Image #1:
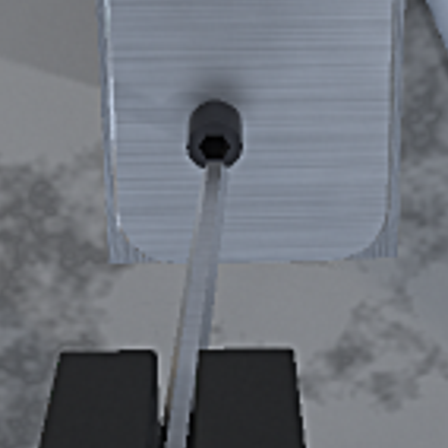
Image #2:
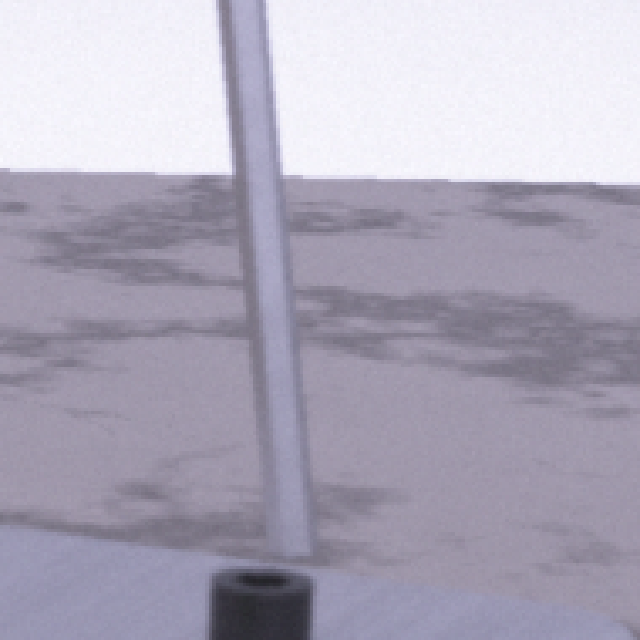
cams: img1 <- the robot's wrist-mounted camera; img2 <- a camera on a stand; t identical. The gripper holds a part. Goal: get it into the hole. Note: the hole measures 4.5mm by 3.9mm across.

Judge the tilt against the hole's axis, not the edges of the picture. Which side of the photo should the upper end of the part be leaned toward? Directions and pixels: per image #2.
The right.
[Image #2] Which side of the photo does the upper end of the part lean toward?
The left.
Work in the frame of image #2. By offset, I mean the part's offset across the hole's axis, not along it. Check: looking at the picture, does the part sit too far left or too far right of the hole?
Too far right
